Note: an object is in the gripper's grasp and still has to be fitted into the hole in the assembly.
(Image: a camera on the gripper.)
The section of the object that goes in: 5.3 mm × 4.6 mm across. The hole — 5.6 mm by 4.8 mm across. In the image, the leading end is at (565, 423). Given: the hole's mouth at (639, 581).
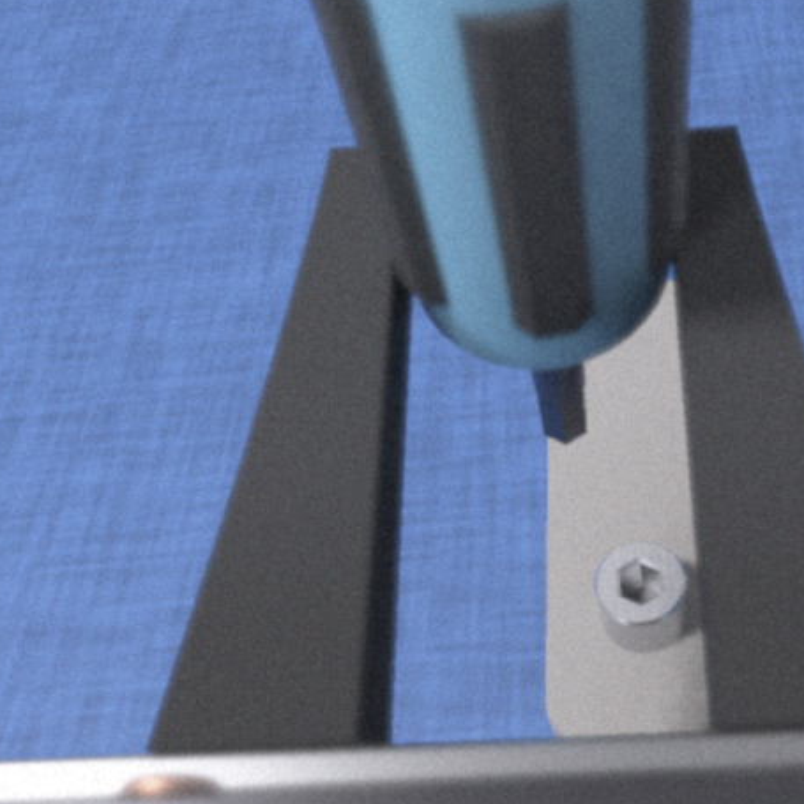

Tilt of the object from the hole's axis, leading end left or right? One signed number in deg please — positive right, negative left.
-3
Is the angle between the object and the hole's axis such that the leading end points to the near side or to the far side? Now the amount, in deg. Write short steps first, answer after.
Leading end at (565, 423)
50 mm back along its center line: (524, 132)
If it were straight, that would be at (478, 50)
The difference has a component of 79.2 px to the near side
At about 8.11 px/mm, that's 79.2 / 8.11 = 9.8 mm
Its top leans asin(9.8 / 50) = 11° that way, so its leading end points to the far side
Answer: far side, 11°
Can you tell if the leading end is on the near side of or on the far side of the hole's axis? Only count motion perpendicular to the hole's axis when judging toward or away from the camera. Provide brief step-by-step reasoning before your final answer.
Leading end at (565, 423), hole at (639, 581)
Gap along the axis ≈ 30.8 mm
Pushed straight in, it lands at (599, 570)
Its miss has a component of 19.2 px to the far side
Scale that way ≈ 7.38 px/mm
Offset = 19.2 / 7.38 = 2.6 mm
Answer: far side
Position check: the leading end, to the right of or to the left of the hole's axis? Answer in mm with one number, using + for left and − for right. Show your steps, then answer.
Leading end at (565, 423), hole at (639, 581)
Gap along the axis ≈ 30.8 mm
Pushed straight in, it lands at (599, 570)
Its miss has a component of 37.1 px left
Scale that way ≈ 8.15 px/mm
Offset = 37.1 / 8.15 = 4.6 mm
Answer: 4.6
